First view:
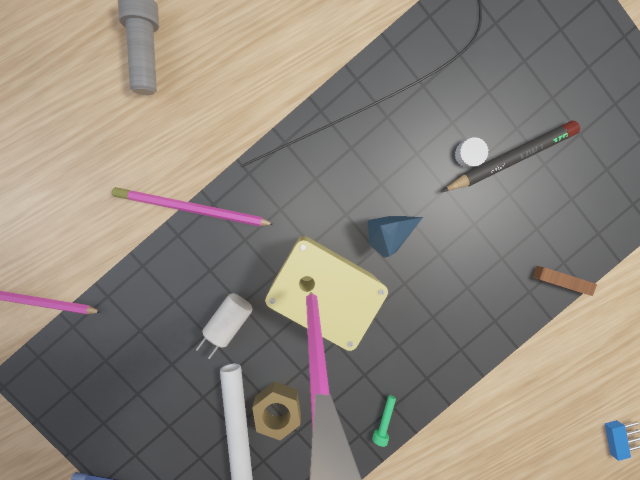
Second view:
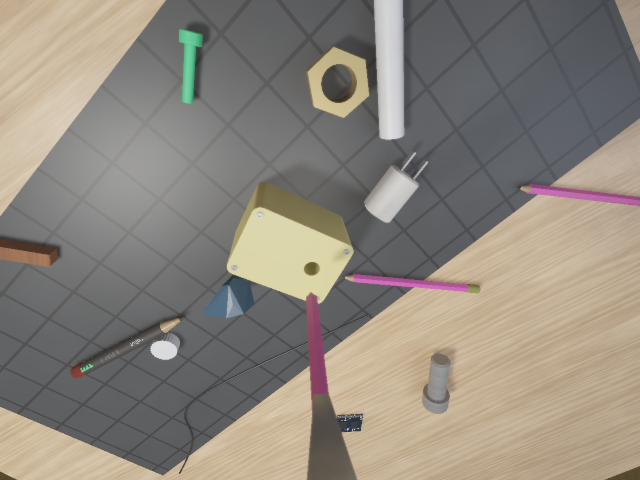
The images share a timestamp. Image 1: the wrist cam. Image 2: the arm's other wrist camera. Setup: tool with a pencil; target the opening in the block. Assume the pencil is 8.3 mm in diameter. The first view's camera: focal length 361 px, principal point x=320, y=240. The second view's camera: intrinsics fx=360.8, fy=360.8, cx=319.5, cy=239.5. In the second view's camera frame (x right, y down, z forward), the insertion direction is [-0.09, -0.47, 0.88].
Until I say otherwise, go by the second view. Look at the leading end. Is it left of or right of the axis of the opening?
left
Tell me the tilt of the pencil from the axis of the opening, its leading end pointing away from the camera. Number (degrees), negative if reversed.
12
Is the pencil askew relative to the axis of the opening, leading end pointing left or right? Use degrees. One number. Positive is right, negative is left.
1
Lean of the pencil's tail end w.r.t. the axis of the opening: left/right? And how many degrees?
left, 1°
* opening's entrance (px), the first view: x=306, y=284
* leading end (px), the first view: x=311, y=292
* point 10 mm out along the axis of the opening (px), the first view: x=307, y=286
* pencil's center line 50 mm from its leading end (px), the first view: x=314, y=331
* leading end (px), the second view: x=311, y=292
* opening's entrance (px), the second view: x=311, y=268
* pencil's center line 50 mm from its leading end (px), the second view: x=314, y=331
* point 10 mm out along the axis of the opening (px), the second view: x=312, y=276
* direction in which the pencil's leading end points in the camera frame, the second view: [-0.06, -0.28, 0.96]
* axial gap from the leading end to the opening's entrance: 28.9 mm
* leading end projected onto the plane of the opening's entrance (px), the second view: x=308, y=269
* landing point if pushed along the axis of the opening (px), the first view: x=310, y=283
